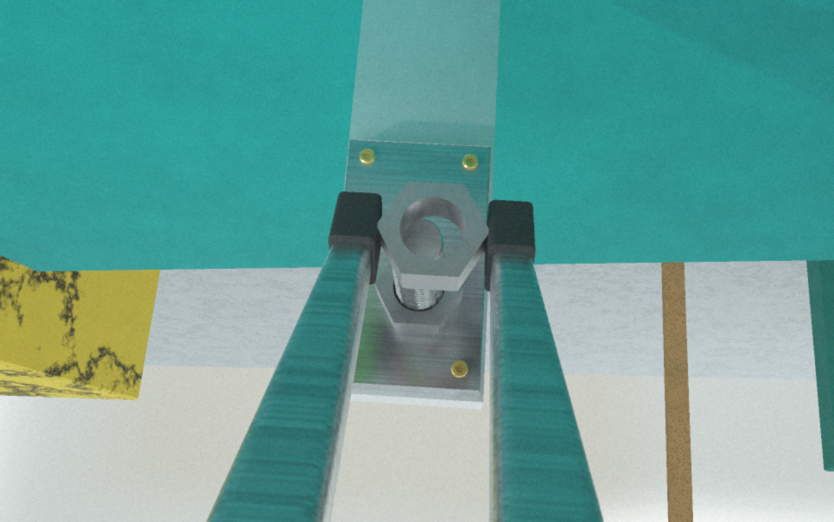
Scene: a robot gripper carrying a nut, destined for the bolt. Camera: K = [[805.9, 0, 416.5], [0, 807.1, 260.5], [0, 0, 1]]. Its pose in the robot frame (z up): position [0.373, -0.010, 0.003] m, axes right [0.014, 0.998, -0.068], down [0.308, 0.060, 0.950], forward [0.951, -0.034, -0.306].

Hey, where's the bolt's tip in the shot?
[415, 241]
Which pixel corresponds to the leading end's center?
[433, 245]
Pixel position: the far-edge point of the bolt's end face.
[414, 216]
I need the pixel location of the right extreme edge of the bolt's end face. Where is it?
[443, 240]
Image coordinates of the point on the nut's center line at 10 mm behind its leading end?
[432, 228]
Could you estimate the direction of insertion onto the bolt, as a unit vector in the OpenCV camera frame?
[0.02, 0.31, 0.95]
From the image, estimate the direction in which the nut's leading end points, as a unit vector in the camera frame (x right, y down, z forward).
[0.02, 0.31, 0.95]
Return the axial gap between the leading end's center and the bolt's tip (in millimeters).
3
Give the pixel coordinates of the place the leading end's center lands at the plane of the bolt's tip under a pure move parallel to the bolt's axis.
[433, 249]
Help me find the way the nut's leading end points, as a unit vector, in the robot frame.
[1.00, 0.01, 0.00]
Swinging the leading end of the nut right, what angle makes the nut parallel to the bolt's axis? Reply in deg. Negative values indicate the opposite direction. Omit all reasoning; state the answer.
0
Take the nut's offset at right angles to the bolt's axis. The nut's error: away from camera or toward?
Toward the camera.
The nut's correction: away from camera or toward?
Away from the camera.
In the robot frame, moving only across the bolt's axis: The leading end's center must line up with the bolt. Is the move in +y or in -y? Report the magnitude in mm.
4 mm -y
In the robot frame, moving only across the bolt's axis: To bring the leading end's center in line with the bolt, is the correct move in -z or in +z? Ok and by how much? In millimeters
1 mm -z
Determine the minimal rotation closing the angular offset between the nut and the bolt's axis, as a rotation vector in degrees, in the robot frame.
[0, 0, 0]
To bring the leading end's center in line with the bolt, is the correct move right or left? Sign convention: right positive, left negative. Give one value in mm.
-4
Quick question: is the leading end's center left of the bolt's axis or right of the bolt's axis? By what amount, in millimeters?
4 mm right
